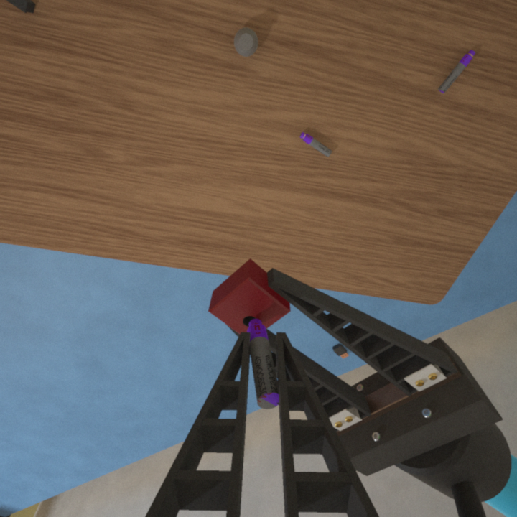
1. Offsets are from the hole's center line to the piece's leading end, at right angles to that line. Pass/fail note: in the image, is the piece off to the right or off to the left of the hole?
Off to the right
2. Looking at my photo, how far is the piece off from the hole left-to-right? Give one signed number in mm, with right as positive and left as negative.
+2.5 mm
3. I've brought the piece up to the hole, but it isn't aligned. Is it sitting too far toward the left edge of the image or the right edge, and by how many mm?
The right edge, 2.5 mm
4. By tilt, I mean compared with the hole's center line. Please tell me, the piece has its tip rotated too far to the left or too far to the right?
Too far to the left.
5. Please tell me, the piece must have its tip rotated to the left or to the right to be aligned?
To the right.
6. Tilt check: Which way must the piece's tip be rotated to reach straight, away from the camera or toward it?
The tip must be rotated 3° toward the camera.
